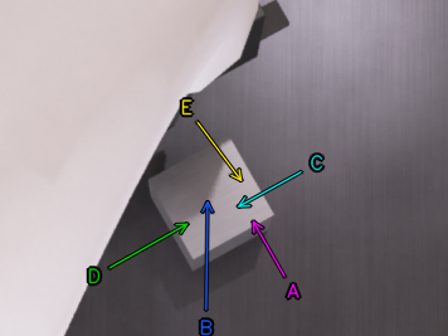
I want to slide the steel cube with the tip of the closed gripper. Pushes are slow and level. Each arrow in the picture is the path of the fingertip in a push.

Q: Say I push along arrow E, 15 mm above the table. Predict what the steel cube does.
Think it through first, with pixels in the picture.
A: The push goes from [197, 121] to [241, 180].
In the picture, it goes mostly down.
The center of mass is at [210, 205].
The push's line passes right of the center of mass.
Pushing down, right of the center of mass, turns it clockwise.
Answer: It slides, and turns clockwise by about 30° (seen from above).
